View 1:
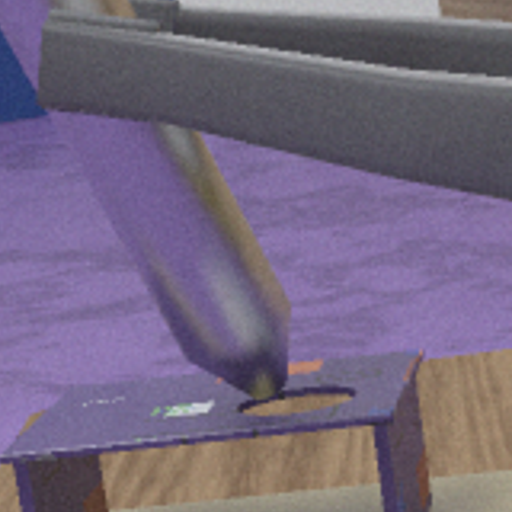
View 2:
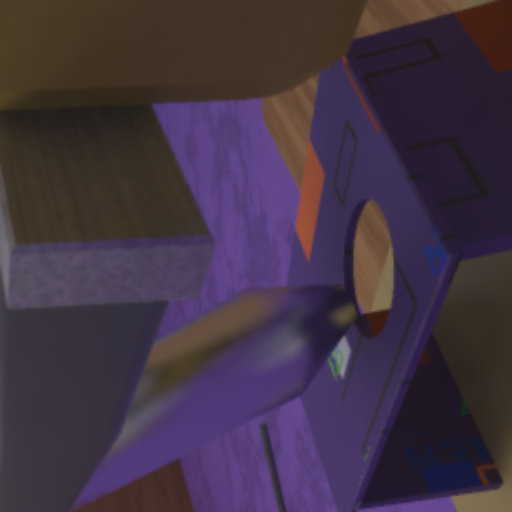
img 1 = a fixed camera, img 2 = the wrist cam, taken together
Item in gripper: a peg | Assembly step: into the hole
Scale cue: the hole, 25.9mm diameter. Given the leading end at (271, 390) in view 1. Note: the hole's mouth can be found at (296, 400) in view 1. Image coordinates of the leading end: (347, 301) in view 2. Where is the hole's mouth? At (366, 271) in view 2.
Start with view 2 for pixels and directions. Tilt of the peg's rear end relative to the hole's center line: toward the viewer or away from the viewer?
away
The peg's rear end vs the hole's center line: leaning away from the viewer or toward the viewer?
away
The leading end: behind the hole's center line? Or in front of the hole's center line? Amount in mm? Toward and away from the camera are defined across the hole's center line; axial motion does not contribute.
1.7 mm behind
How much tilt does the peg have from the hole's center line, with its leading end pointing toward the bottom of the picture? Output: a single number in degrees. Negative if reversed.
-20
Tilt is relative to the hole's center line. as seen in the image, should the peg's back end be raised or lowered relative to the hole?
it should be raised.
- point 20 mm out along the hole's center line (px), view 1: (283, 308)
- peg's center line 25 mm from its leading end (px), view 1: (216, 289)
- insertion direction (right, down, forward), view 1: [0.12, 0.96, 0.25]
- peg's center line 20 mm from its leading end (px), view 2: (250, 354)
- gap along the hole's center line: 3.2 mm
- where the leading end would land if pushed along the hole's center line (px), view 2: (364, 298)
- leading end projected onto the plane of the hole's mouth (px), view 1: (273, 405)
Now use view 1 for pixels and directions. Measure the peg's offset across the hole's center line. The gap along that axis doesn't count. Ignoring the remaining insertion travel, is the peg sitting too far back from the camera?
No.
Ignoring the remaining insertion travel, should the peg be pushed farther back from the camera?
Yes.
